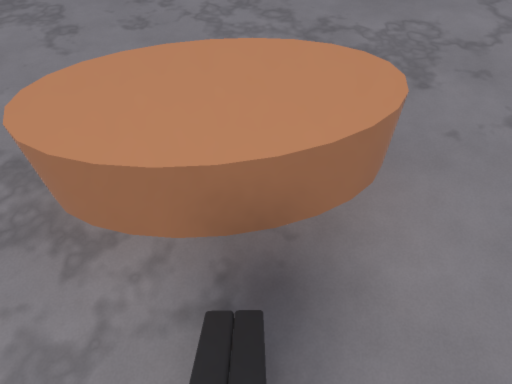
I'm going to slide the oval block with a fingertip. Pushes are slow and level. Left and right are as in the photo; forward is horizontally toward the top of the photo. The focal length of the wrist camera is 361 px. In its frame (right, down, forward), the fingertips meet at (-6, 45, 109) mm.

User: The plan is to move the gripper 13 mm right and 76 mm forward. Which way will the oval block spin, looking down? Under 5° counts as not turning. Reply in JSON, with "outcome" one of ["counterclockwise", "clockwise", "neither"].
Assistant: {"outcome": "counterclockwise"}
